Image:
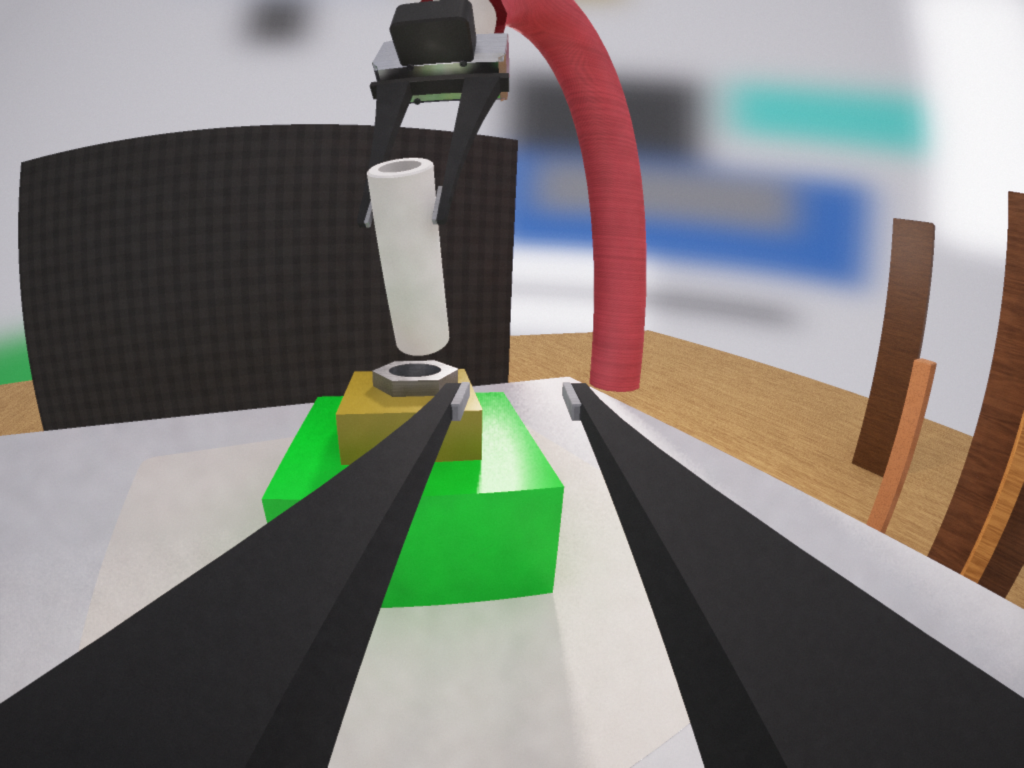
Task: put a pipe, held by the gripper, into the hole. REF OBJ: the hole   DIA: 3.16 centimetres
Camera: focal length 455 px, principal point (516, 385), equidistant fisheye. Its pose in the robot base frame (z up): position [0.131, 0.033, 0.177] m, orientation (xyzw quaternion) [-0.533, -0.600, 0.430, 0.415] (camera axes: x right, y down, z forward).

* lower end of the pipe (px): (422, 338)
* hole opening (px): (415, 369)
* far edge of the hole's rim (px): (415, 363)
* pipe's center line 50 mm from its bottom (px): (411, 262)
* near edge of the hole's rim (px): (414, 377)
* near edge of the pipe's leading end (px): (424, 355)
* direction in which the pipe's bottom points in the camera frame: [0.00, 0.73, 0.68]
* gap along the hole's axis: 19.1 mm
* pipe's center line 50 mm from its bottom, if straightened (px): (423, 252)
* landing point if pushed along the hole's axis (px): (422, 370)
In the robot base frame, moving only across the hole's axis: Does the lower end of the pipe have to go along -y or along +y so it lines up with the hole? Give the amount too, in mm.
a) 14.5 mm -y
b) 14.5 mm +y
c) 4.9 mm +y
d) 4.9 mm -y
d
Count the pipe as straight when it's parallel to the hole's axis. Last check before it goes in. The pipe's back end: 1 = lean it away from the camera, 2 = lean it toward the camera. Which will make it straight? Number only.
1
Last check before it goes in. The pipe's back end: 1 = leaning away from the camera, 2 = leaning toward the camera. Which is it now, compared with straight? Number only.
2
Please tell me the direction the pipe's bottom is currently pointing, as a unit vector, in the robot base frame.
[-0.45, -0.01, -0.89]
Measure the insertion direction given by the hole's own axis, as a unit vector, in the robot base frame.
[0.00, 0.00, -1.00]
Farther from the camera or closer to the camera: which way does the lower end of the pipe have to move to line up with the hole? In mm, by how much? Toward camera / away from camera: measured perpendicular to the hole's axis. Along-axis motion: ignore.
Can't tell exactly from this view: somewhere between 6.0 mm closer and 4.0 mm farther. I'd look again from closer, or from another side.
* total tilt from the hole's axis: 26 degrees
